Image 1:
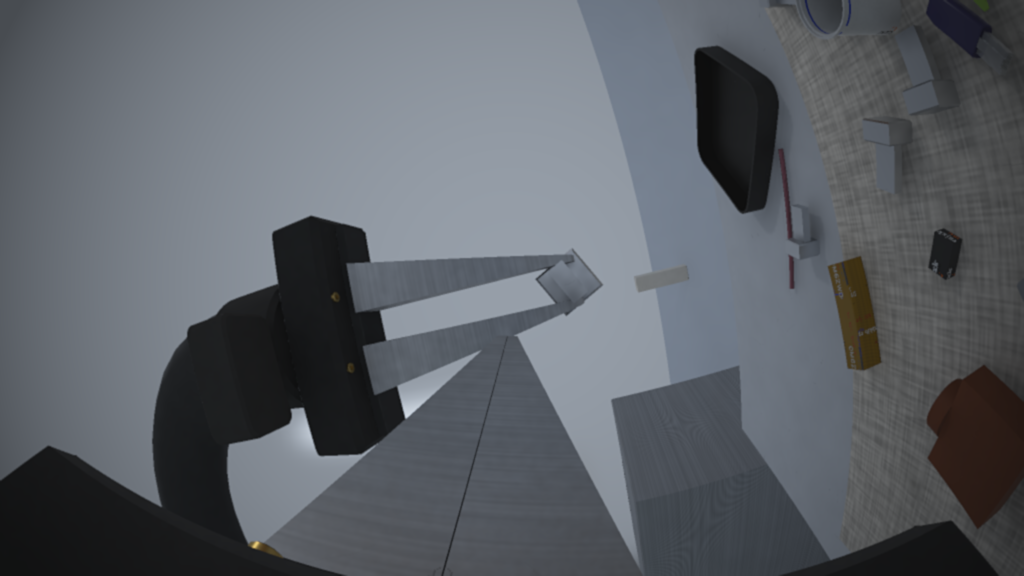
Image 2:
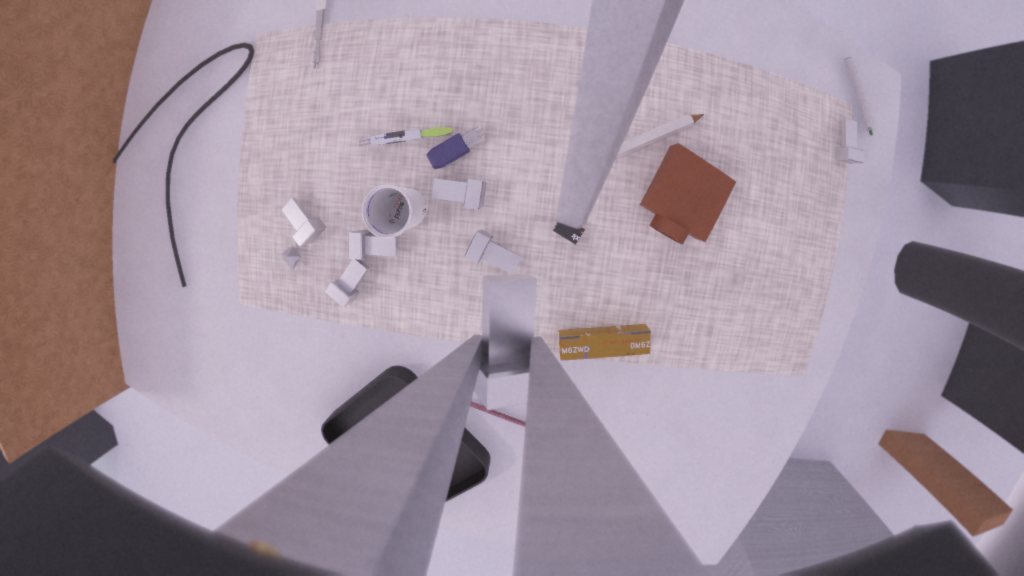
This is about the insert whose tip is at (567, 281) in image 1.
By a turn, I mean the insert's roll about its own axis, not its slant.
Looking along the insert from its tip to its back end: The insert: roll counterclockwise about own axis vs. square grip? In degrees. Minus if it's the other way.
27

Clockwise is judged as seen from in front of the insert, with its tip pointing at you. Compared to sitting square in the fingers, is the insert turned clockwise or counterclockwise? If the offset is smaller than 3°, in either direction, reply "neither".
counterclockwise

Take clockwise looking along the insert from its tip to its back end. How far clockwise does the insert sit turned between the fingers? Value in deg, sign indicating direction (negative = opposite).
-27

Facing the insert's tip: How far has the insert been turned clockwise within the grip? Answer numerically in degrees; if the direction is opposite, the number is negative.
-27
